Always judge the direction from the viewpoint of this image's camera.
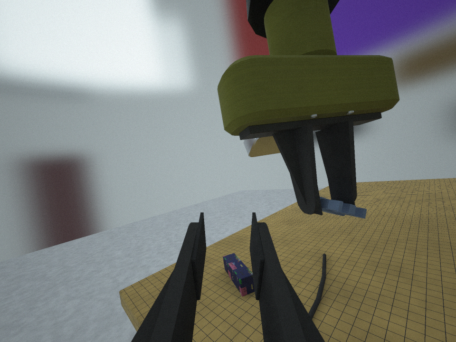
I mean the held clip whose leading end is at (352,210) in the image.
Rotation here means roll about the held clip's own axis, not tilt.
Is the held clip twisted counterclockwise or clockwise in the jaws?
clockwise
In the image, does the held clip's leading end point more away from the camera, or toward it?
toward
